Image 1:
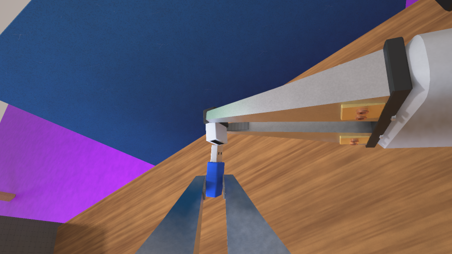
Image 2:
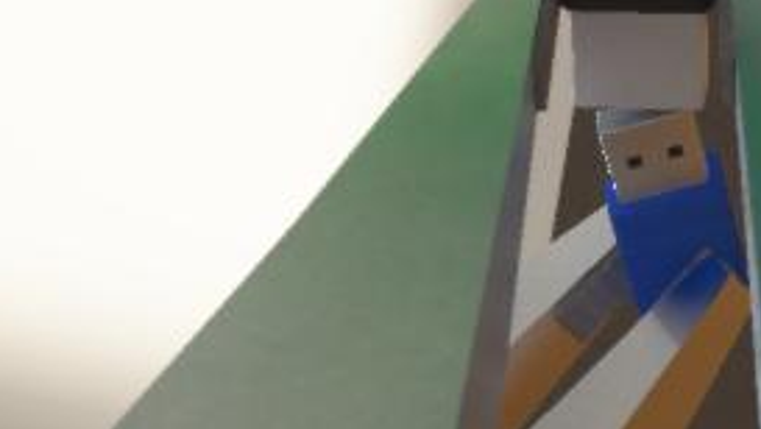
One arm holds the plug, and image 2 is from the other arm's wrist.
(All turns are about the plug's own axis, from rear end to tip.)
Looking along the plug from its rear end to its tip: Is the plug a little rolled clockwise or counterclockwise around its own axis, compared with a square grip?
counterclockwise
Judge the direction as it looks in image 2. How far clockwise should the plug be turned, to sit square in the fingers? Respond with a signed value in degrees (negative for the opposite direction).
-18.6
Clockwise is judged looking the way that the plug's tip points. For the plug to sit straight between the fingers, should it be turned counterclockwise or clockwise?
clockwise
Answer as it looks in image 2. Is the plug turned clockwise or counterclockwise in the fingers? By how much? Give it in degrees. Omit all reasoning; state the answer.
clockwise, 18.6°
